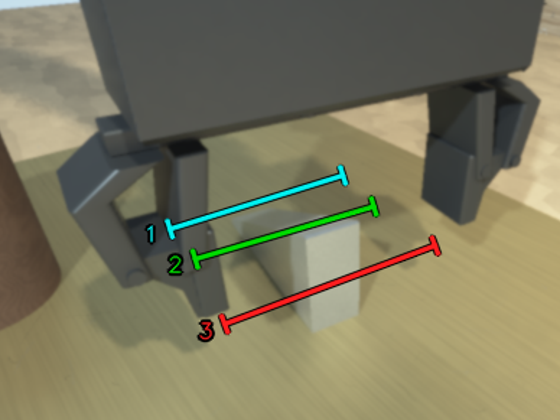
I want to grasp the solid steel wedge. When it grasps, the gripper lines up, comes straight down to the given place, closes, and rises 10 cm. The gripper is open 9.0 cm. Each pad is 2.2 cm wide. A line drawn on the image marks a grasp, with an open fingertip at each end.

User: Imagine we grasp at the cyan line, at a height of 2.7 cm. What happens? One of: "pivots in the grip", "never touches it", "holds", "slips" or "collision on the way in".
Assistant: never touches it
